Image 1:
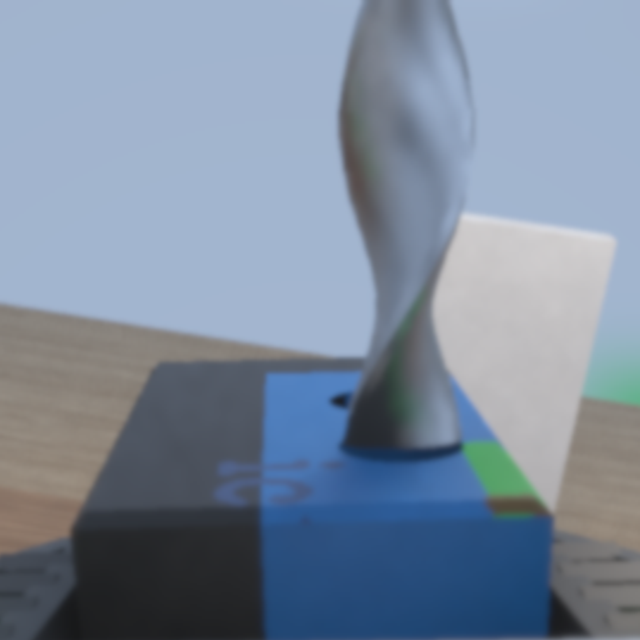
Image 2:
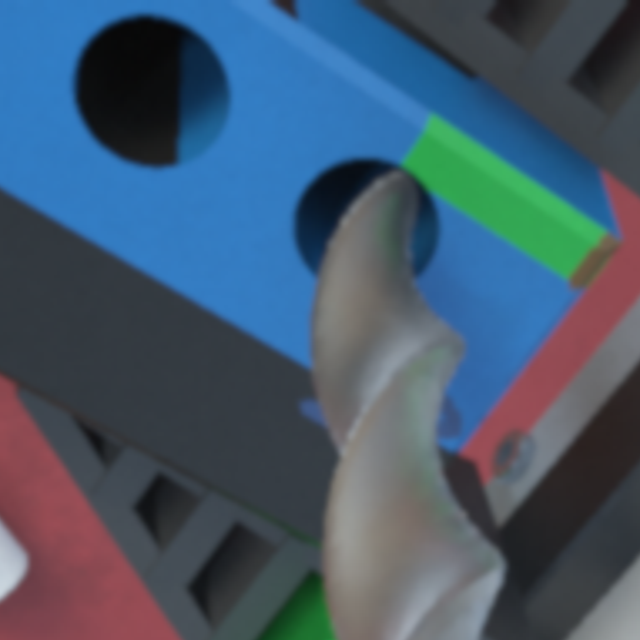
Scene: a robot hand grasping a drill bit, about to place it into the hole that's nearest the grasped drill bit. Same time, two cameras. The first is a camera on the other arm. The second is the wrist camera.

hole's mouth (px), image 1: x=400, y=445
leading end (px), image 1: x=402, y=441
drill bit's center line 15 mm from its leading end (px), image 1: x=405, y=228
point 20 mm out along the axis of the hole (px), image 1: x=404, y=158
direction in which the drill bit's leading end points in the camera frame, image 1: [0.02, 0.92, 0.38]
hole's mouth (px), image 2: x=366, y=228
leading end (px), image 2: x=374, y=235
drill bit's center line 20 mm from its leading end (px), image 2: x=393, y=391
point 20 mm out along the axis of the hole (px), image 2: x=384, y=384
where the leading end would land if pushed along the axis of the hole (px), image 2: x=374, y=232
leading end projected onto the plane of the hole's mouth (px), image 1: x=402, y=447
